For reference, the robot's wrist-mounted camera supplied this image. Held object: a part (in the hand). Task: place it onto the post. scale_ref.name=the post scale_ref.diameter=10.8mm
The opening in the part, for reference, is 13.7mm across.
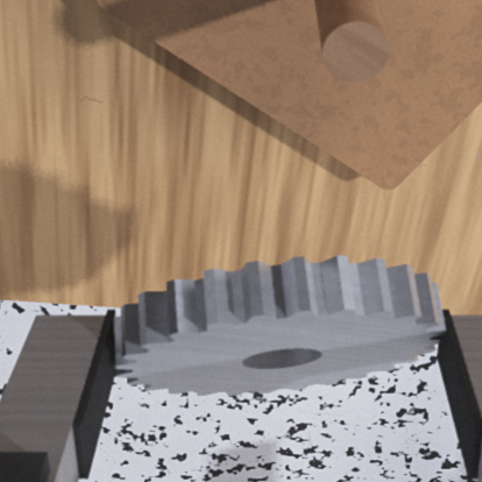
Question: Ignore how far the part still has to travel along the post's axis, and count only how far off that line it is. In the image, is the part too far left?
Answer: Yes
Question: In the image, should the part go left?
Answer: No
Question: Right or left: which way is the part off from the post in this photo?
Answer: It's off to the left.
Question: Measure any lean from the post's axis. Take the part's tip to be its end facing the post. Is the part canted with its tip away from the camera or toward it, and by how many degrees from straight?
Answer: Tip toward the camera, 31.2°
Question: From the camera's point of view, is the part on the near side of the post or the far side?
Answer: The far side.
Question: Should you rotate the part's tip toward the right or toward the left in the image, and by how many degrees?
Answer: Toward the right, 1.7°
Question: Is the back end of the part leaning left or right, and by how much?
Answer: Right, 1.7°
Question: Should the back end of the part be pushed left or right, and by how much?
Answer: Left, 1.7°
